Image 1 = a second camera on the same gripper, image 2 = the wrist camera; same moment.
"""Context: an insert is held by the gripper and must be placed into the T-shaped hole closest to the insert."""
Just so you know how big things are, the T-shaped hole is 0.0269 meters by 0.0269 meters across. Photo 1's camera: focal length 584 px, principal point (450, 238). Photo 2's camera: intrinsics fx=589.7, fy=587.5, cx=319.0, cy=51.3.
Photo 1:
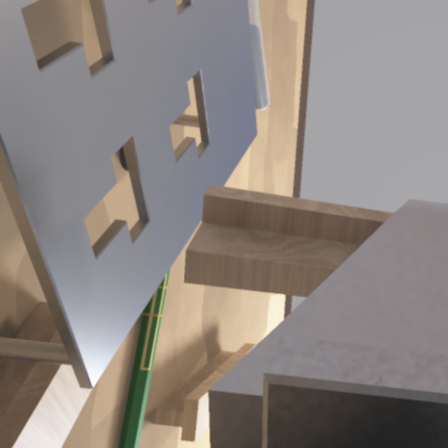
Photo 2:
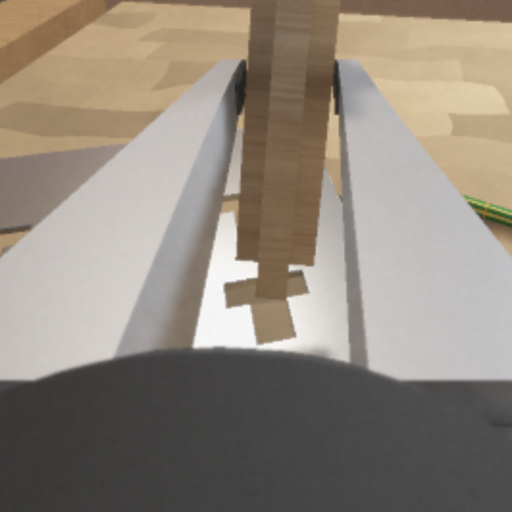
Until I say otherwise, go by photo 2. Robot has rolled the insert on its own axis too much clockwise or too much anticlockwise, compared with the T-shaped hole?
clockwise

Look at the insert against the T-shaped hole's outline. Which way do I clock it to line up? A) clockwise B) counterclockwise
B

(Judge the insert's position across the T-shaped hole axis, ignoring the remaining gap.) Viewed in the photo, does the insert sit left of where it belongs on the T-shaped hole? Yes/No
No

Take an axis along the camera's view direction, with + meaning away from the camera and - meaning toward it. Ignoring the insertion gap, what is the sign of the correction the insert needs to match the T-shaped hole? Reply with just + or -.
+

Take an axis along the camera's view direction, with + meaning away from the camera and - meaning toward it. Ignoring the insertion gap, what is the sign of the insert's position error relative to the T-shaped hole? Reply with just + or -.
-

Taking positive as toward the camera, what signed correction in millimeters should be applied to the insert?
-10.0 mm

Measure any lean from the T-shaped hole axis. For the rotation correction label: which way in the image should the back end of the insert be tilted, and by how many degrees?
Left, 6.1°

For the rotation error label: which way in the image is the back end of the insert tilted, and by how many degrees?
Right, 6.1°

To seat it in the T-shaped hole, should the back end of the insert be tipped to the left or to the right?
left

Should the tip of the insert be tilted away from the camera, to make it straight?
Yes

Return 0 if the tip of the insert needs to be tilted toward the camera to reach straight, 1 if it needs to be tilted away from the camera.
1
